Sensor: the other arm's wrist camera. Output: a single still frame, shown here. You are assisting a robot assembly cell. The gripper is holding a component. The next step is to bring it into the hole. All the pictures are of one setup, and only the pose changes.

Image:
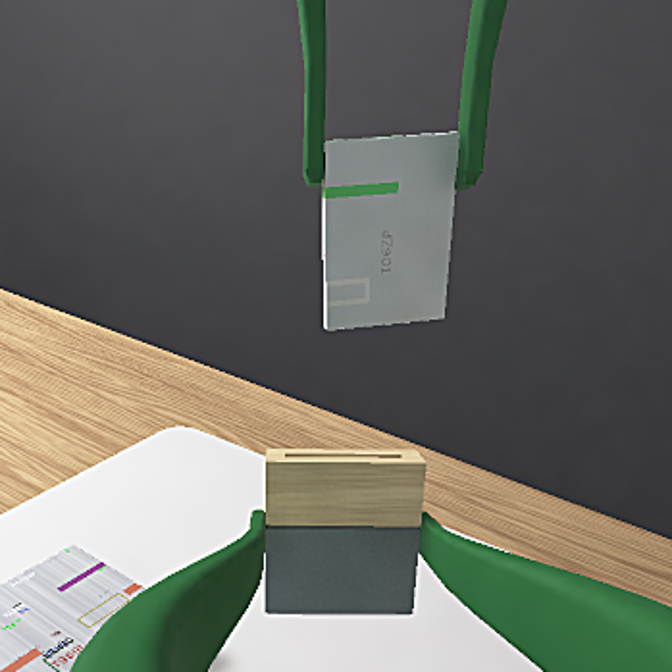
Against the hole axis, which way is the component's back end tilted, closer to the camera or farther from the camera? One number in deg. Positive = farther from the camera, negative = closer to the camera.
-13
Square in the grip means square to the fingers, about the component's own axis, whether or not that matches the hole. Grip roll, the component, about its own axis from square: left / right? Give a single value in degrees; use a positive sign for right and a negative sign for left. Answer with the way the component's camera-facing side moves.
10
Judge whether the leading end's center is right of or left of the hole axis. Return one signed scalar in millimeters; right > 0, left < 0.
6.7

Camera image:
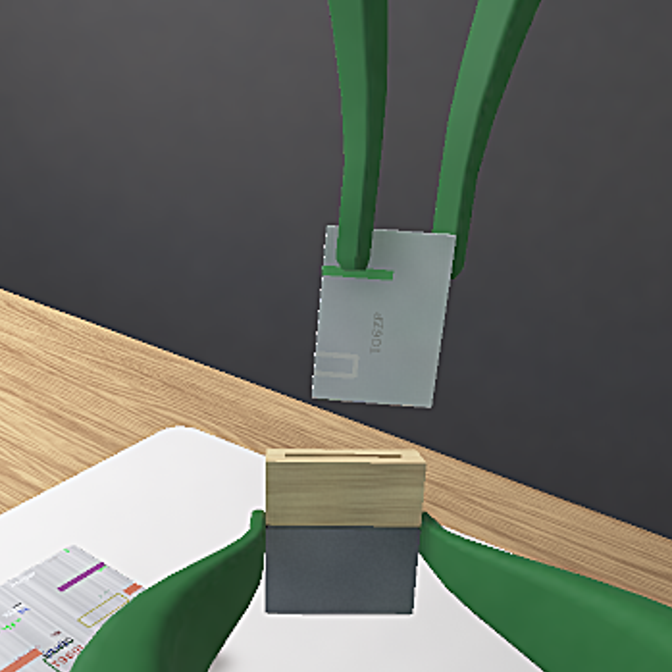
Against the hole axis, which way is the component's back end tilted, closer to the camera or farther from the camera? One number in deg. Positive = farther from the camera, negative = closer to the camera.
2
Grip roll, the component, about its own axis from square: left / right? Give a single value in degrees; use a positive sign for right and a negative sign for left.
-27
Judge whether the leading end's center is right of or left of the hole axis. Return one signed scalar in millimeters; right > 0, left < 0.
5.0

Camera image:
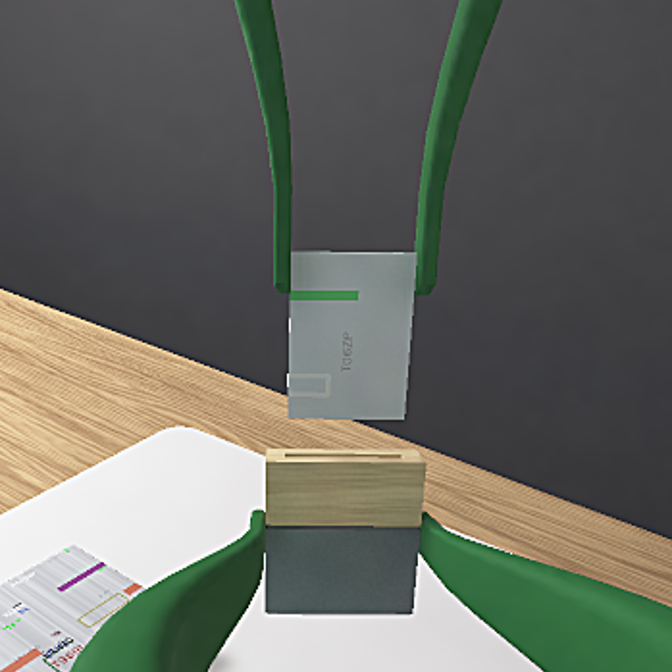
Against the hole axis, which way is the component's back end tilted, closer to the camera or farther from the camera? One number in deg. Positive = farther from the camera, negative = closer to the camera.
0
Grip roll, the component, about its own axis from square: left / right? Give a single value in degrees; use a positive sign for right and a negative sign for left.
0
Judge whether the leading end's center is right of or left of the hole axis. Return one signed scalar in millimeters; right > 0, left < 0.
0.0

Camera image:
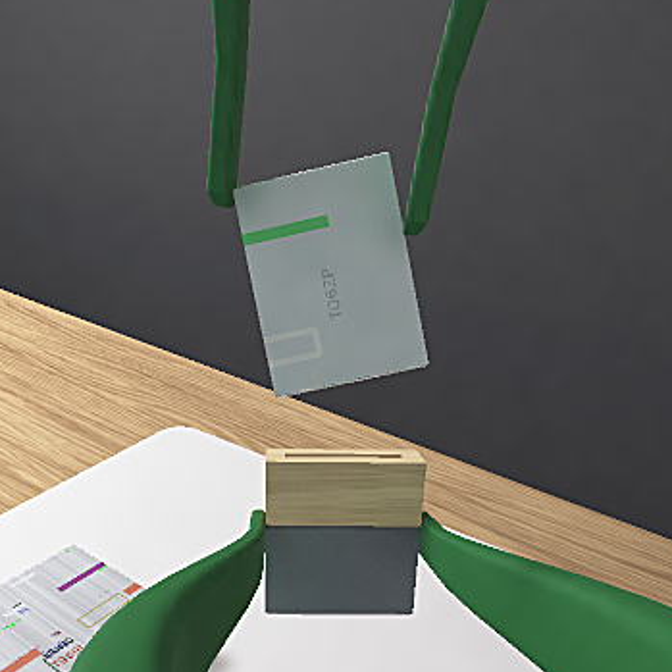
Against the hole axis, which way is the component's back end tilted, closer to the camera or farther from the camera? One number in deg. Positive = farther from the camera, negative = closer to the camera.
15
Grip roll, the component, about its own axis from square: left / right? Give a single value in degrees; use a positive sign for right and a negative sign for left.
2
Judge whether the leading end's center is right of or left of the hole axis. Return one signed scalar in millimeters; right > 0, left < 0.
0.7

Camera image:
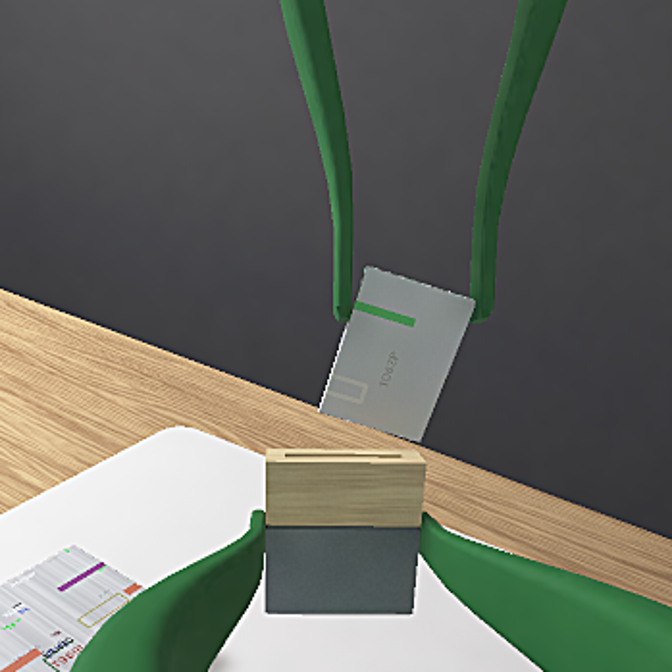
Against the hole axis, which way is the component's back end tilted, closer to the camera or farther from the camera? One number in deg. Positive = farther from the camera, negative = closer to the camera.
-3
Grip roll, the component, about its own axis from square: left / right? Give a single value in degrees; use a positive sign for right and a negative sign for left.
-1
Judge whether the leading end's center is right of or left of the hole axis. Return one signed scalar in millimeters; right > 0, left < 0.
5.2

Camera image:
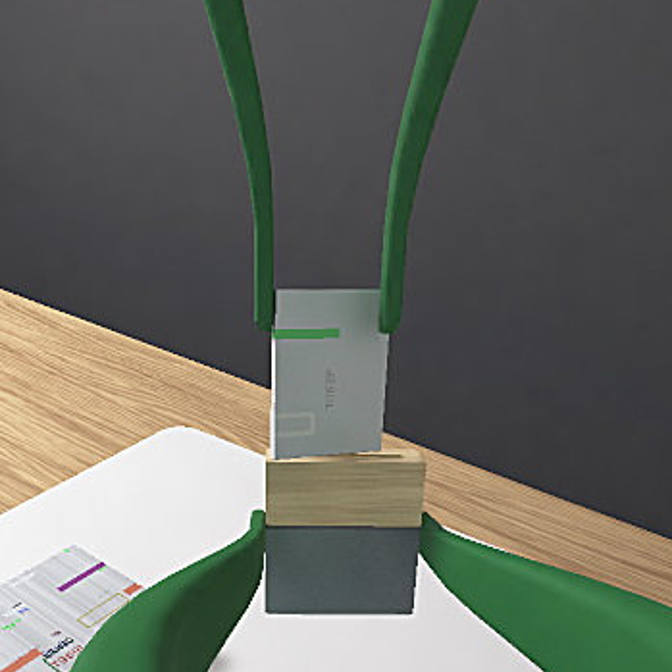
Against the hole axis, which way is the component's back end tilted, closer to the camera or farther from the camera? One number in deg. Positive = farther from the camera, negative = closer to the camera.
0
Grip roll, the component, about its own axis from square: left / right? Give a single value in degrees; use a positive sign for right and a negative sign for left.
20
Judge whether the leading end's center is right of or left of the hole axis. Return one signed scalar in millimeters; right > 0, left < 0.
-3.5

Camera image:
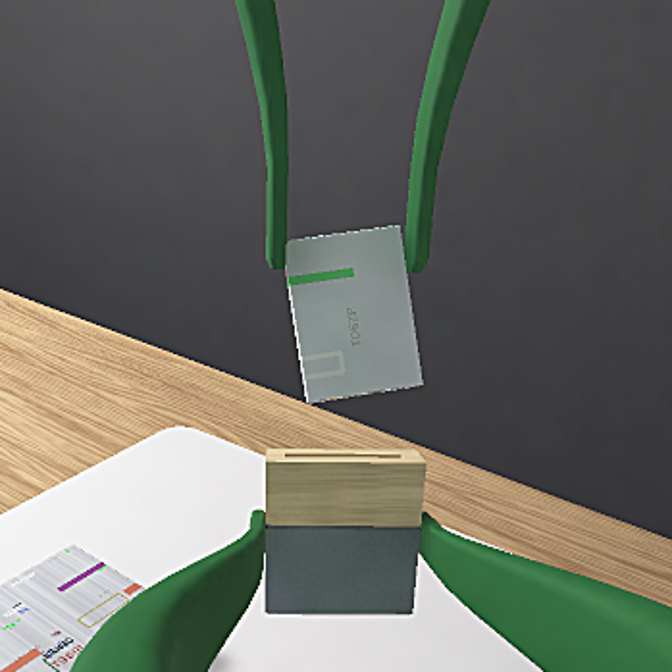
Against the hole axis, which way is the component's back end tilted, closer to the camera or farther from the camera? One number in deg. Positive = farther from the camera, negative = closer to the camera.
14
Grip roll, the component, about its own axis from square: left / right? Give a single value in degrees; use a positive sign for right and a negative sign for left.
-1
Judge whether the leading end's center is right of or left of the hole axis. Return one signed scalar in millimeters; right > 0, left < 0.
3.7

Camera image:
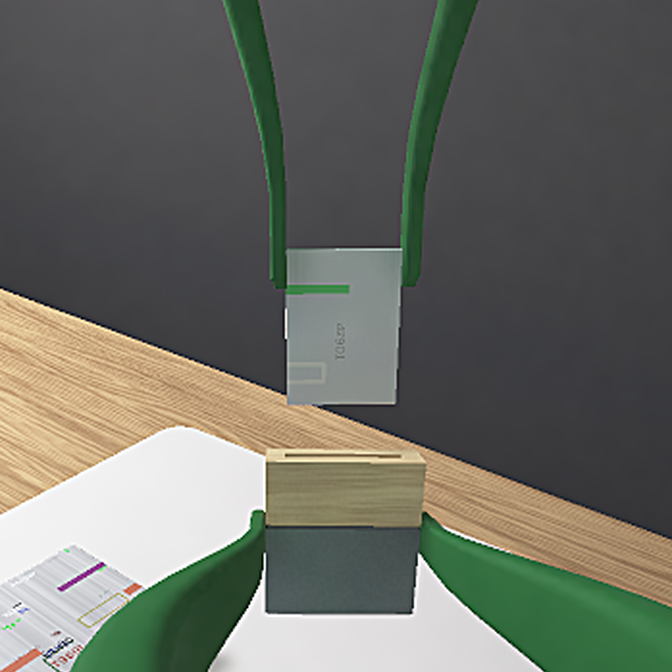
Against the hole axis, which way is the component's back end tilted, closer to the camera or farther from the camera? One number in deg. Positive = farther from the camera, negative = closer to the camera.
1
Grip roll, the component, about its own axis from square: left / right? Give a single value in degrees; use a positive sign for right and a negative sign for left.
0
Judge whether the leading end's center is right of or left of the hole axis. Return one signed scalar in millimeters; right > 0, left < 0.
-1.2
